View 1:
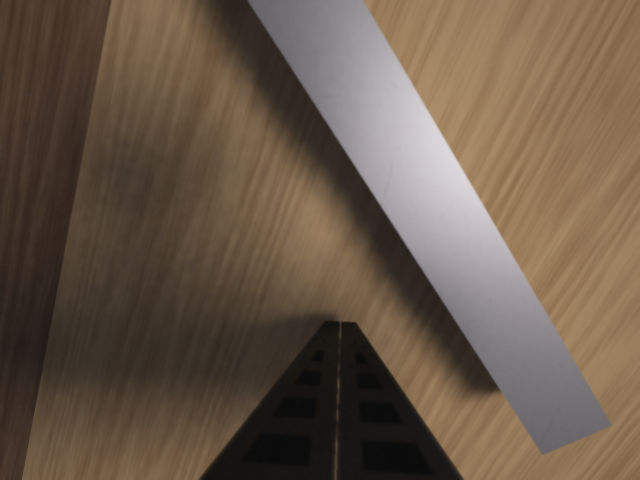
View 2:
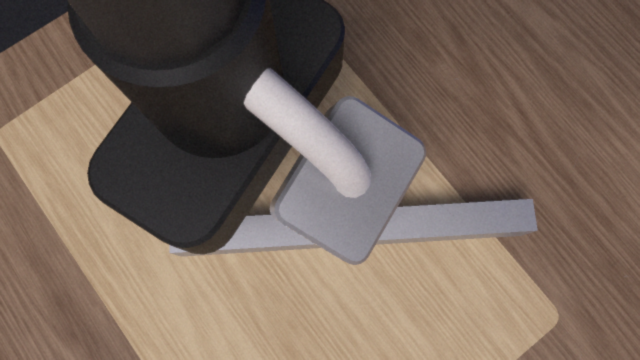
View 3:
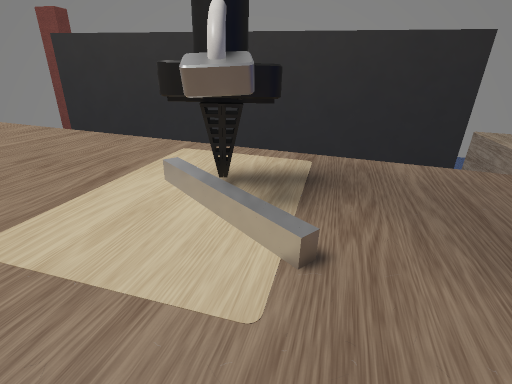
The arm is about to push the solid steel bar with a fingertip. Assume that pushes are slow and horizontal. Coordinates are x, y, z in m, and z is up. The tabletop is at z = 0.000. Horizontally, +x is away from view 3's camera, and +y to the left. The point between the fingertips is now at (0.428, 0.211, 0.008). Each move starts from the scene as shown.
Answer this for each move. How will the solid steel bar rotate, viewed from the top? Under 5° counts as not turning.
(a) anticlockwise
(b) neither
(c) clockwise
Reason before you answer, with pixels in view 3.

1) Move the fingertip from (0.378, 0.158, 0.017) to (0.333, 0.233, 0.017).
Center of mass: (220, 197)
Path: (274, 187) to (182, 205)
Looking along the push, its line passes 0.011 m left of the center of mass.
Pushing on the left turns it clockwise.
Answer: c

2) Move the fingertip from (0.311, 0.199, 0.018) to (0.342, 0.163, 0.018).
Center of mass: (220, 197)
Path: (223, 217) to (270, 201)
Looking along the push, its line passes 0.043 m right of the center of mass.
Pushing on the right turns it counterclockwise.
Answer: a

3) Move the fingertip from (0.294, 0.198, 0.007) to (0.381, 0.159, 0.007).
Center of mass: (220, 197)
Path: (222, 243) to (272, 194)
Looking along the push, its line passes 0.036 m right of the center of mass.
Pushing on the right turns it counterclockwise.
Answer: a

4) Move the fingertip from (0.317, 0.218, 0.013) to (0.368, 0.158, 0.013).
Center of mass: (220, 197)
Path: (199, 218) to (274, 194)
Looking along the push, its line passes 0.026 m right of the center of mass.
Pushing on the right turns it counterclockwise.
Answer: a
